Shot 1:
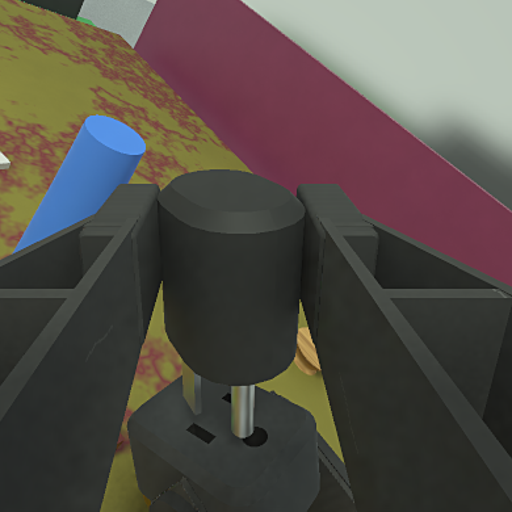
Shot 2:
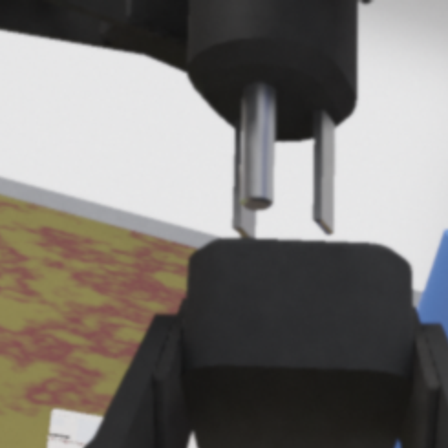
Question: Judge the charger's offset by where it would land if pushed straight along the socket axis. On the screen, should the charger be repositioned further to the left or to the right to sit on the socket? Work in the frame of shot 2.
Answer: It should be repositioned further to the right.
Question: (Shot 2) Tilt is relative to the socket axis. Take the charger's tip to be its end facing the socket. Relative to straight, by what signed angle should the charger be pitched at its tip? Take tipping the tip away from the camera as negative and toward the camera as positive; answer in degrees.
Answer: +8°
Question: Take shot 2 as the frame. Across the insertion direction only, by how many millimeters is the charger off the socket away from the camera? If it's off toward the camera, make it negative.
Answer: -2.5 mm
